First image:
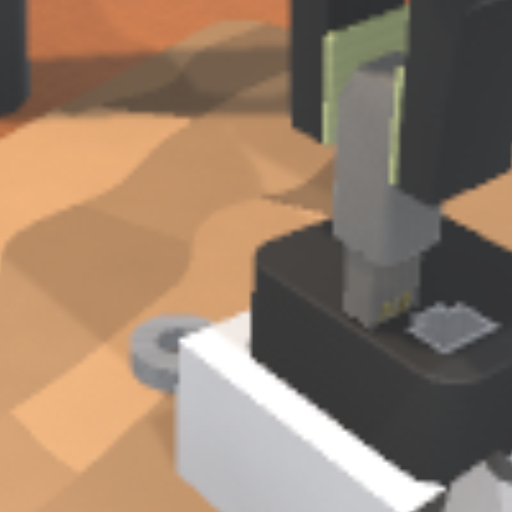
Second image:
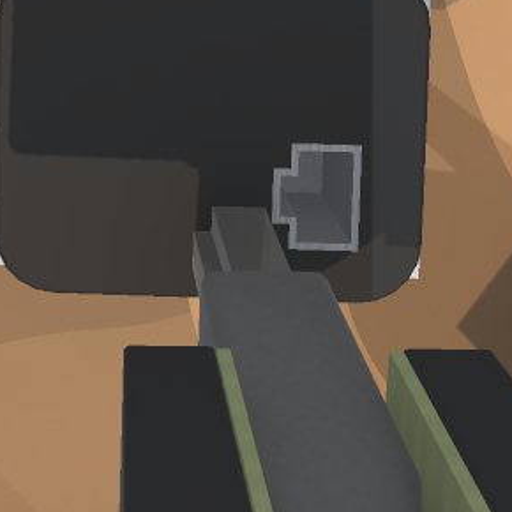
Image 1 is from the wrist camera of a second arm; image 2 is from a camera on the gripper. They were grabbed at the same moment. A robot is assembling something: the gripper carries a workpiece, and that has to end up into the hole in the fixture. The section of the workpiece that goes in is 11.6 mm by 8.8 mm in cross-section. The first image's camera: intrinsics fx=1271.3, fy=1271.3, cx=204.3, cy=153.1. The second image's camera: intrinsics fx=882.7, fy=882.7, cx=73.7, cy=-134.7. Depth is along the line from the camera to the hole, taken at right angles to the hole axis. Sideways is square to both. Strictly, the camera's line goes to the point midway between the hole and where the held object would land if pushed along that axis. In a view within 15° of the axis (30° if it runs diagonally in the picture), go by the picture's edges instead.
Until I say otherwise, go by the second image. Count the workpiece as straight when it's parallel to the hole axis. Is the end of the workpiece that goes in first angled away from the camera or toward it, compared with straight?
toward

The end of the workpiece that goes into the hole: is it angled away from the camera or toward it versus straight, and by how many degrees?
Toward the camera, 5.1°

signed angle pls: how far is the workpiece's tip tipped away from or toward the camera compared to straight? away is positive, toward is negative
-5.1°

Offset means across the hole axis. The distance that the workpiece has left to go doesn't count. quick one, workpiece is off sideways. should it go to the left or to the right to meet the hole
to the right

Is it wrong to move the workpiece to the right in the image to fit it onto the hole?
No

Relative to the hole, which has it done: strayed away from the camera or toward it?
away

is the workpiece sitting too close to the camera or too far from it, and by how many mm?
too far from the camera, 1.5 mm
